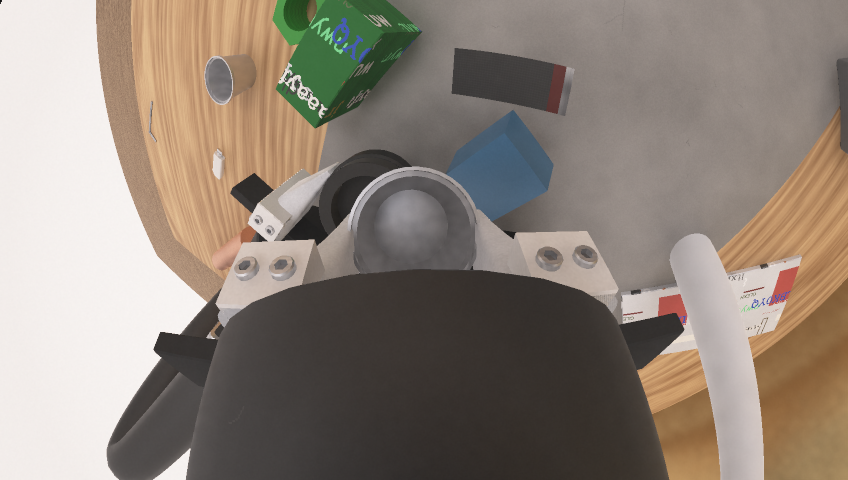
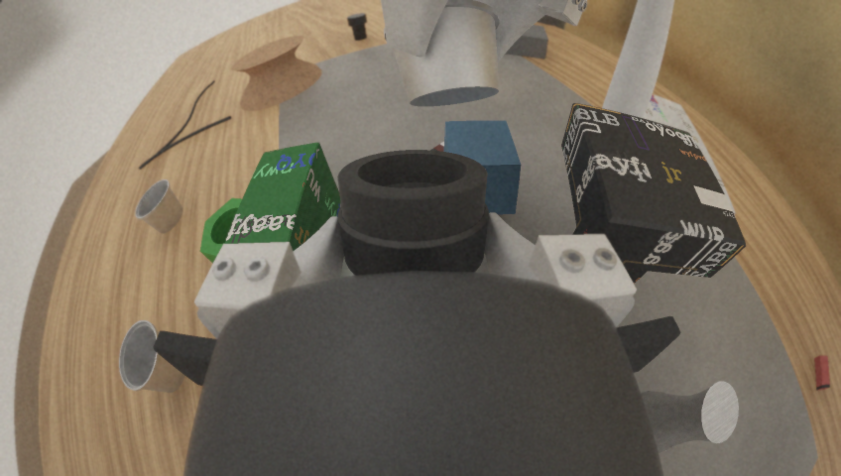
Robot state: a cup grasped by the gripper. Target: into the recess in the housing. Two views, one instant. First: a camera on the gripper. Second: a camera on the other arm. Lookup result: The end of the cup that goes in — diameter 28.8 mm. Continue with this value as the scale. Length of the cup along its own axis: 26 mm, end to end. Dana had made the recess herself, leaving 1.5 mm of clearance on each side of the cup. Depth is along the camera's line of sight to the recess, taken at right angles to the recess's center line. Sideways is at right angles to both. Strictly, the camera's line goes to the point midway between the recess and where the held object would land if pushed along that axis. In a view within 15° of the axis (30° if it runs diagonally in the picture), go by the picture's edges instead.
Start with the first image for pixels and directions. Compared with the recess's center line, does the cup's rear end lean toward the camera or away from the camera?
toward
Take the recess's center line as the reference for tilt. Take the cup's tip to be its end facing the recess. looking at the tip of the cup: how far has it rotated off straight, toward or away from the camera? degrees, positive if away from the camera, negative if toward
+18°
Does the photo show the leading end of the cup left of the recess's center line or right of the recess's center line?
right
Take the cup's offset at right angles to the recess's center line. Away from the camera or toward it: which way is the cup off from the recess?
toward
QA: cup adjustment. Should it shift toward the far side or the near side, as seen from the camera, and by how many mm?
Far side, 8.3 mm
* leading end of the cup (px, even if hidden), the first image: (410, 226)
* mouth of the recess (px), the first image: (366, 212)
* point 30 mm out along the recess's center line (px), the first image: (350, 241)
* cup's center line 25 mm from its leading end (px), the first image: (414, 234)
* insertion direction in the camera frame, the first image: [0.01, -0.44, 0.90]
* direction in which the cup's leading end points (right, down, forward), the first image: [-0.09, -0.15, 0.99]
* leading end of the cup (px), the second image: (454, 97)
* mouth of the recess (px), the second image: (412, 167)
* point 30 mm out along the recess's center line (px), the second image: (410, 63)
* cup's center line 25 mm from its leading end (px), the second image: (441, 28)
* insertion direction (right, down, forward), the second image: [0.01, 0.85, 0.53]
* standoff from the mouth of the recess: 19.4 mm
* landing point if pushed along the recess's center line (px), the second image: (453, 154)
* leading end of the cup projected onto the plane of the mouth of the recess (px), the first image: (413, 209)
